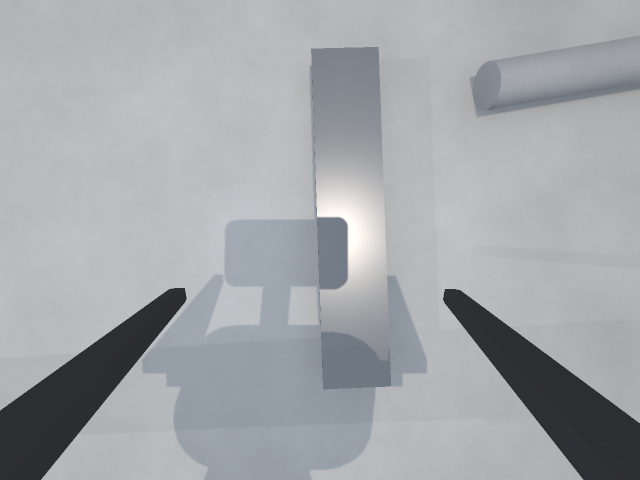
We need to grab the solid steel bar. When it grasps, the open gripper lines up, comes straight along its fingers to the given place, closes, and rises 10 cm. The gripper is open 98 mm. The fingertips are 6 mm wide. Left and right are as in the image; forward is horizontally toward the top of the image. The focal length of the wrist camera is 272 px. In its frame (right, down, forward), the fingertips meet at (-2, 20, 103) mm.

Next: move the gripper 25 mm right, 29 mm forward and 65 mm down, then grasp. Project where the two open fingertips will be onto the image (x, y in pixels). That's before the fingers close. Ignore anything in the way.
(277, 226) and (434, 227)

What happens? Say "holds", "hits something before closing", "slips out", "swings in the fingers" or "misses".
holds

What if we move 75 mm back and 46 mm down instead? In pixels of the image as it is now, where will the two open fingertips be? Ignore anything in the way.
(225, 416) and (404, 415)

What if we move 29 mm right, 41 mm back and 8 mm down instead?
(266, 389) and (504, 389)

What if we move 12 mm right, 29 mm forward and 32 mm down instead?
(240, 222) and (436, 223)

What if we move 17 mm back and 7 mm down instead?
(193, 331) and (435, 331)

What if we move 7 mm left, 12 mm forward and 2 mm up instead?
(165, 263) and (428, 264)

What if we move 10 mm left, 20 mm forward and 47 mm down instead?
(208, 240) and (386, 241)

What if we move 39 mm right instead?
(288, 293) and (543, 293)
